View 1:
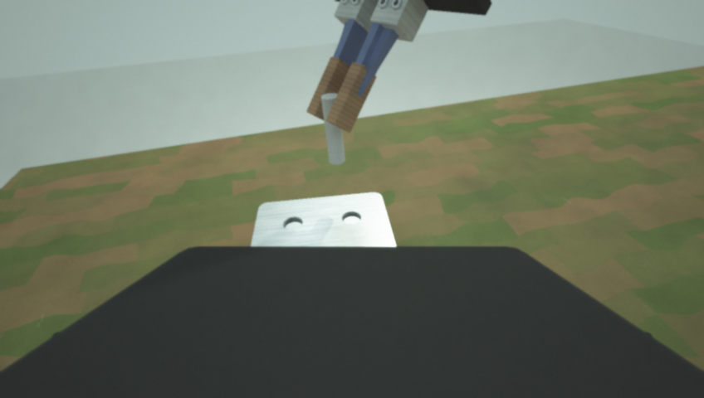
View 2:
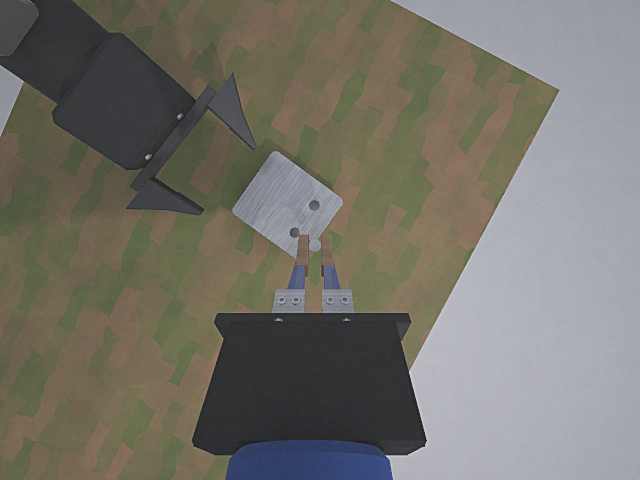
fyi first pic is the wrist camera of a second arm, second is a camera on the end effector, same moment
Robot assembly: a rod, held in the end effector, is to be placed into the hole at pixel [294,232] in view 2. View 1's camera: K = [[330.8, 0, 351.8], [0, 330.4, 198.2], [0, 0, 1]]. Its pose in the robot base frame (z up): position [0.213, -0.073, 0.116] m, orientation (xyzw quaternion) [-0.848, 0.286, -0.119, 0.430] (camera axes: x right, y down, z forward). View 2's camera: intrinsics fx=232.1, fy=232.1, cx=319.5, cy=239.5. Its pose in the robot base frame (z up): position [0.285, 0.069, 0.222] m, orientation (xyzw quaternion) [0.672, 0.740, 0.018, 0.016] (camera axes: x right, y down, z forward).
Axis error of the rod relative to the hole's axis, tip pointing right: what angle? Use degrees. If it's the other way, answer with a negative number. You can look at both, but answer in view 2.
-1
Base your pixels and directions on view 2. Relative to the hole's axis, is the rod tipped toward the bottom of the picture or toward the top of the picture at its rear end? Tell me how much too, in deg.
Up, 1°
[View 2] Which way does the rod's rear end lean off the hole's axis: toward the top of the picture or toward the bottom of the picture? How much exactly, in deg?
Up, 1°
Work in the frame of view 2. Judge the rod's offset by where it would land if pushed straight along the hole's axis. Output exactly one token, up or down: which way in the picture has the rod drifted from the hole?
down
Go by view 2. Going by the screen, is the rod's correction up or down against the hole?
The correction is up on the screen.
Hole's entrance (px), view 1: [351, 217]
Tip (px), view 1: [337, 160]
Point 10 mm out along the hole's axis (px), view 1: [350, 203]
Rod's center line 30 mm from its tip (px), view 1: [331, 109]
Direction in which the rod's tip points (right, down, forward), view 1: [0.07, 0.80, 0.59]
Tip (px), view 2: [314, 243]
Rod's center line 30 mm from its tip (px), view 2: [315, 244]
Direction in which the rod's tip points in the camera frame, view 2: [-0.02, -0.03, 1.00]
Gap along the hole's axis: 2.46 cm
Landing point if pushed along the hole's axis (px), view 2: [315, 241]
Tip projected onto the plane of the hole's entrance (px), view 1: [340, 195]
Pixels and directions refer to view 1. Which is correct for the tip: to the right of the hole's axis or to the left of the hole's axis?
Left
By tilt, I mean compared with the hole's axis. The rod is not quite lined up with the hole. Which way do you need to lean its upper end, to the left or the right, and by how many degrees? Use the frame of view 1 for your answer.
To the right, 2°
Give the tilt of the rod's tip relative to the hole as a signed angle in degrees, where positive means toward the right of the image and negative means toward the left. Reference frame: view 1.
+2°
